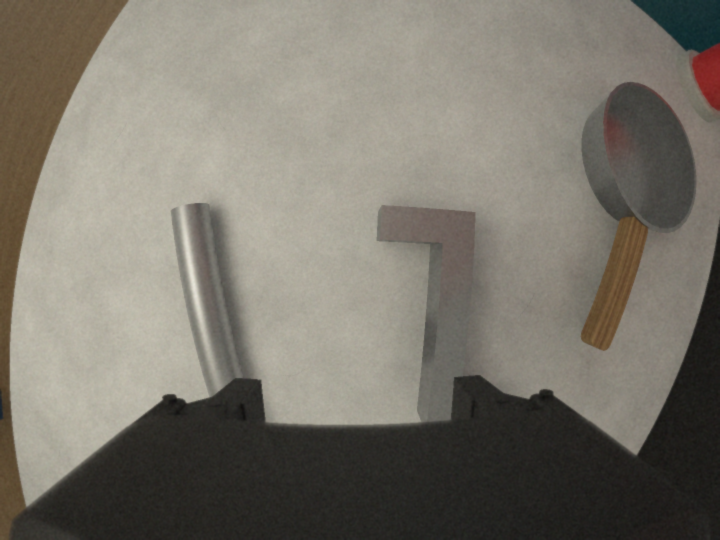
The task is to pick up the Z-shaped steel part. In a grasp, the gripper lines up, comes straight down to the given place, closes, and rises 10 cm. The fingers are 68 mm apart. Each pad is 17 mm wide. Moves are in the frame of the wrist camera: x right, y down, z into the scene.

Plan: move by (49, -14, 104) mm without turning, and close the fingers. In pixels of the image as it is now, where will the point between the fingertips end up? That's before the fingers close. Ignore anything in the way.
(434, 319)

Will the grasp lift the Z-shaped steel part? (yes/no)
yes

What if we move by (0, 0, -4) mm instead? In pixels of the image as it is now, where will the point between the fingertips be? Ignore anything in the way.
(357, 407)

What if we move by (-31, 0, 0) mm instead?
(272, 400)

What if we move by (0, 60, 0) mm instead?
(358, 526)

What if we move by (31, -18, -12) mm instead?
(456, 361)

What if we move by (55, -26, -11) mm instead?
(523, 332)

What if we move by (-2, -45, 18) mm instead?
(351, 274)

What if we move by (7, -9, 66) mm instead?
(371, 341)

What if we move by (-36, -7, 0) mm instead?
(258, 381)
